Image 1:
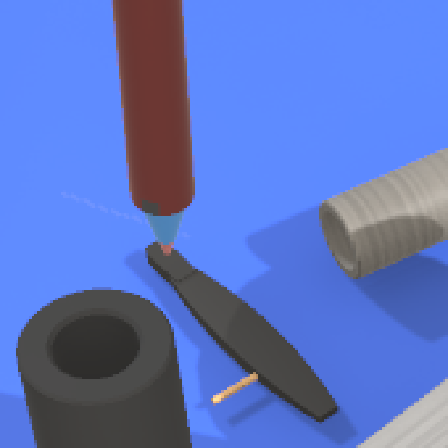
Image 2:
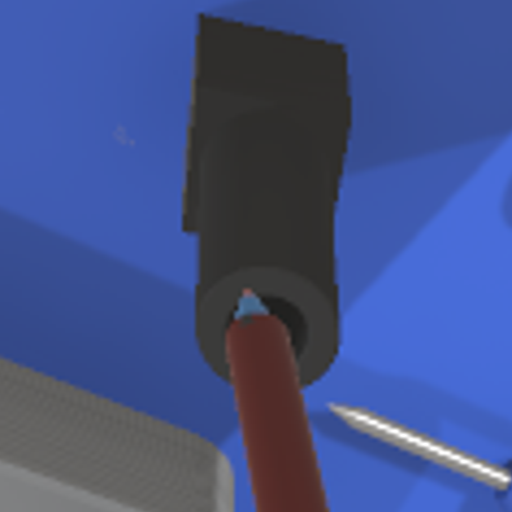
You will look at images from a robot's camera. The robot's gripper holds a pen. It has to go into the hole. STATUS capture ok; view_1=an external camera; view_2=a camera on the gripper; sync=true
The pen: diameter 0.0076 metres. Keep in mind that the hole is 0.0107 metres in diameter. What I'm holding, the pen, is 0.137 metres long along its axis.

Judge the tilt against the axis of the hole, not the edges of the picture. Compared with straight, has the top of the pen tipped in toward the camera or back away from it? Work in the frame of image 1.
It has tipped 6 degrees in toward the camera.

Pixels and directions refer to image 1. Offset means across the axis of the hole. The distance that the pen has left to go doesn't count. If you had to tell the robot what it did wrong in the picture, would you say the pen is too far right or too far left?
I'd say it's too far right.

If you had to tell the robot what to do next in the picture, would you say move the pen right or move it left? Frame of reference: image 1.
I'd say move it left.

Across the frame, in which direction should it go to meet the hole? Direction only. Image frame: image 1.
left

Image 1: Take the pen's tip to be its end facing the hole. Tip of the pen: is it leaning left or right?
Left.

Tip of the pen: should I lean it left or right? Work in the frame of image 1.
Right.

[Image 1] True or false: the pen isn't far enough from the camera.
False
